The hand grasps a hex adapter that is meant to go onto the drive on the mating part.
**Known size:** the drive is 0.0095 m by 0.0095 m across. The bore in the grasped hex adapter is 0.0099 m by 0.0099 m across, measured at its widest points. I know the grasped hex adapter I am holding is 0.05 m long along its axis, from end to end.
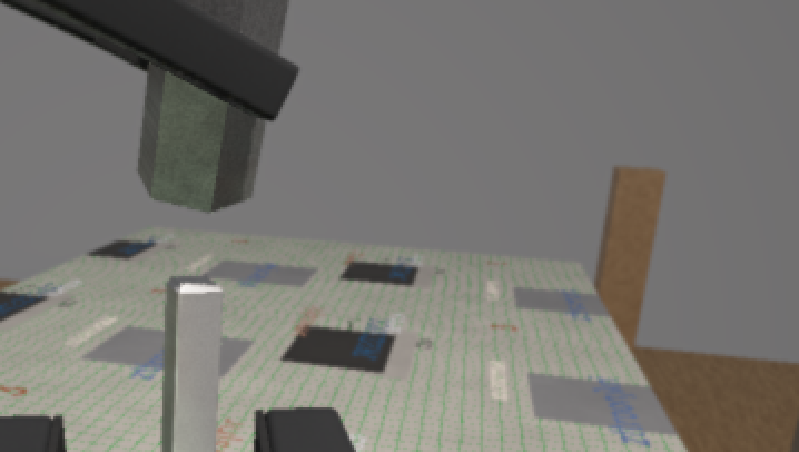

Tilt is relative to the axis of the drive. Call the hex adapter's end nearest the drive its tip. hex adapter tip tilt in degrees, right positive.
-5.8

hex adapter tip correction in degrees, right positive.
5.8

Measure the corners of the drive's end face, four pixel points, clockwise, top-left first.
(170, 276), (207, 275), (219, 283), (181, 284)

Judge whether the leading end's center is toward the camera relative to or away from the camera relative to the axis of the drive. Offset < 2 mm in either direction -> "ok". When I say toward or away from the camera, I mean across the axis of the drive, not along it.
ok

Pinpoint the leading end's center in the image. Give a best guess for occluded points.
(193, 185)

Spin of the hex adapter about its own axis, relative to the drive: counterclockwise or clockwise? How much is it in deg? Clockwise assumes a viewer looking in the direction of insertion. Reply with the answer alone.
0.0 degrees

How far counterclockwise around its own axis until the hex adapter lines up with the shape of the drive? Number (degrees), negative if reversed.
0.0

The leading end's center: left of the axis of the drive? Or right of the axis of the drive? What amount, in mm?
0.9 mm left

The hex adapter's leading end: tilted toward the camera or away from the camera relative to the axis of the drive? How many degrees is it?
18.3 degrees away

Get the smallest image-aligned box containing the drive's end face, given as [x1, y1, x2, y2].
[170, 275, 219, 284]

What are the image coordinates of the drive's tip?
(194, 279)

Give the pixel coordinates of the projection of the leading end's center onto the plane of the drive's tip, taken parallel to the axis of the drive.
(190, 279)

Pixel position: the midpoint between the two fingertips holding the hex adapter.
(238, 82)

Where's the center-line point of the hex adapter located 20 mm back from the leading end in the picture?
(208, 84)

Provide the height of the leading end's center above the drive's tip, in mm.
18.5
